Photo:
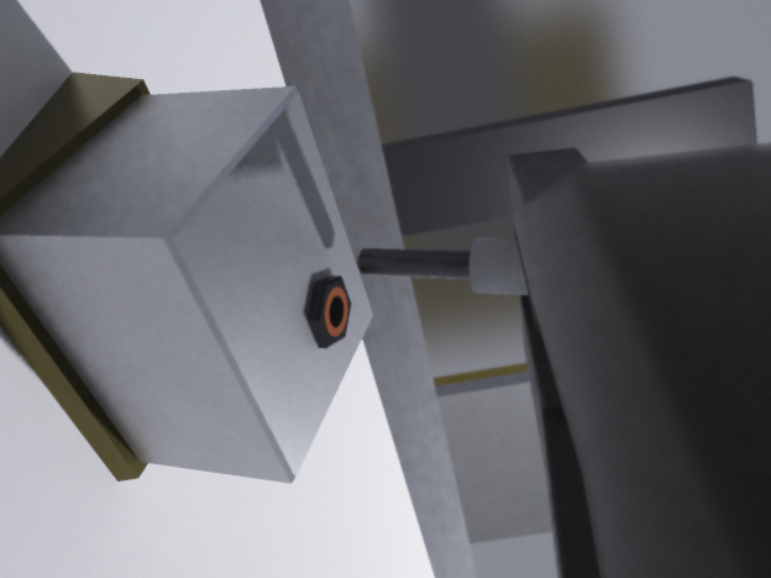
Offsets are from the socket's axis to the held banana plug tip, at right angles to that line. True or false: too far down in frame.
False
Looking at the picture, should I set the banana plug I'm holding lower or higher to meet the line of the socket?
lower
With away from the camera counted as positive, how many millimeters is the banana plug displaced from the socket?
3.4 mm
